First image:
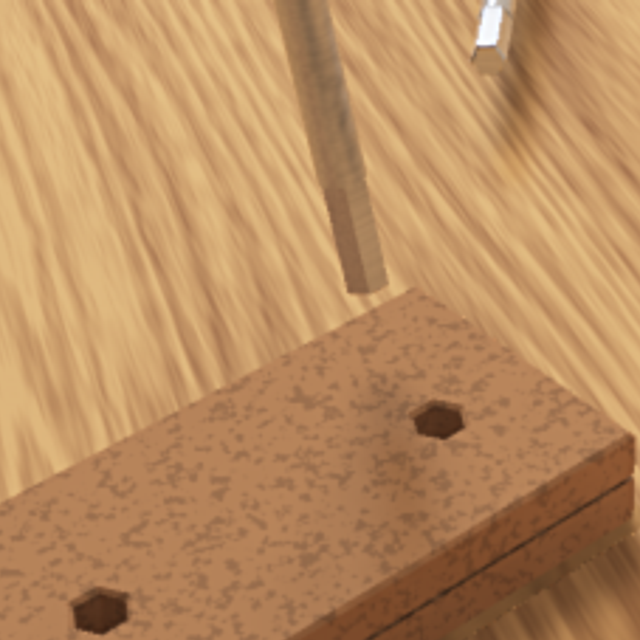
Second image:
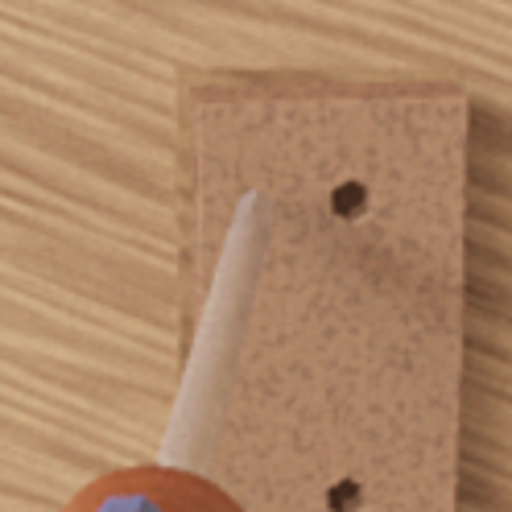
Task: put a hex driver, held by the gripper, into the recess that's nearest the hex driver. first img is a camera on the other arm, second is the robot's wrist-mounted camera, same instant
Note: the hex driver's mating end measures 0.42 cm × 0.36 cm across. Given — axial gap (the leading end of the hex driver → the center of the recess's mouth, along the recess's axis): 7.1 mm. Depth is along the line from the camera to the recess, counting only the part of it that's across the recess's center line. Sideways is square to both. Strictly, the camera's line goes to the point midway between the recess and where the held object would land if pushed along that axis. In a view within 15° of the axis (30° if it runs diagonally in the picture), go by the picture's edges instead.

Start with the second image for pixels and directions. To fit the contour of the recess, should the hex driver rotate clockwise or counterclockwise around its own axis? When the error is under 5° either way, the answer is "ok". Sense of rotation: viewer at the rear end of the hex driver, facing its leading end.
ok
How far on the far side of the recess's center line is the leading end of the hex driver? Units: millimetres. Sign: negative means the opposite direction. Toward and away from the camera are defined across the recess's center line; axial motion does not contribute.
-6.3
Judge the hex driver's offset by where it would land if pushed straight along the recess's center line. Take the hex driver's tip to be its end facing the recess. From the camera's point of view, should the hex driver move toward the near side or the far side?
Toward the far side.
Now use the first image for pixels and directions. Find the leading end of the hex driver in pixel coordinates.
x=367, y=285
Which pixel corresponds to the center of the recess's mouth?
x=438, y=419
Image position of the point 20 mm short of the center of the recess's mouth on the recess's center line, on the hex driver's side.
x=426, y=217
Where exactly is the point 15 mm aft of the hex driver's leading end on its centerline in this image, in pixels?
x=328, y=120
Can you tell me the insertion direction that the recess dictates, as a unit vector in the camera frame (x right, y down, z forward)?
[0.02, 0.69, 0.73]
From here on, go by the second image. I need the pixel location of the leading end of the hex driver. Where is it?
x=257, y=206
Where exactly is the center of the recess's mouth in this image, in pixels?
x=352, y=202
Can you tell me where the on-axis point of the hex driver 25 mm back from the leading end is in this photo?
x=236, y=281
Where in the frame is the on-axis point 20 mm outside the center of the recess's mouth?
x=382, y=253
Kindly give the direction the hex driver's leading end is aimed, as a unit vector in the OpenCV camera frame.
[0.18, -0.34, 0.92]
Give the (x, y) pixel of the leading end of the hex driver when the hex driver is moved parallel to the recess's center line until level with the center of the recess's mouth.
x=250, y=189
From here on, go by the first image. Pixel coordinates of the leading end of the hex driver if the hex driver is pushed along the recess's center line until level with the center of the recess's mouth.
x=373, y=352
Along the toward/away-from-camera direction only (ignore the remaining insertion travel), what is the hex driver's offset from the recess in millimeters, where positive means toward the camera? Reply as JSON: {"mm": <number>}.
{"mm": -9.8}
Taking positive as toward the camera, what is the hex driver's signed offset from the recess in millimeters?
-9.8 mm
